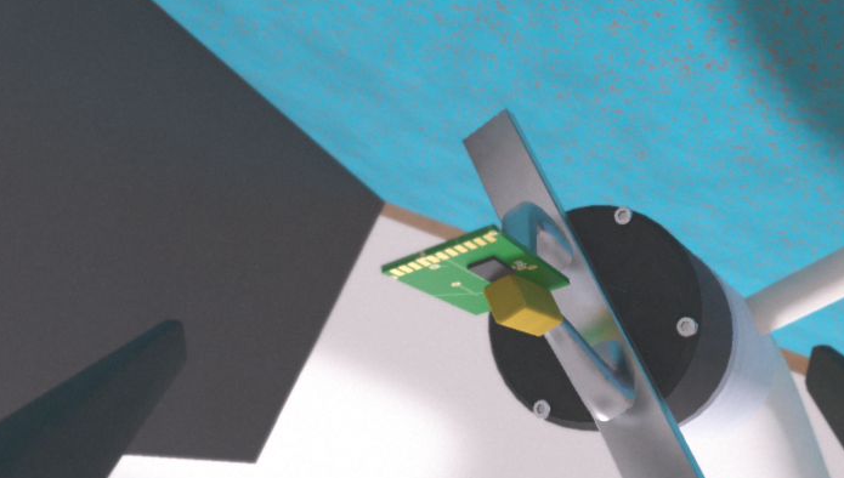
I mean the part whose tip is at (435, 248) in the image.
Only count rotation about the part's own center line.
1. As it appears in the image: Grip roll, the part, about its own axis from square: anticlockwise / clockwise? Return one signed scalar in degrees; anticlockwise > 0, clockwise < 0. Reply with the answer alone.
-13
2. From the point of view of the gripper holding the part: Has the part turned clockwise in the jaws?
no
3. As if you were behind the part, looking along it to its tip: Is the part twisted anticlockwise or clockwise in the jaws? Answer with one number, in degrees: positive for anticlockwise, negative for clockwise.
13
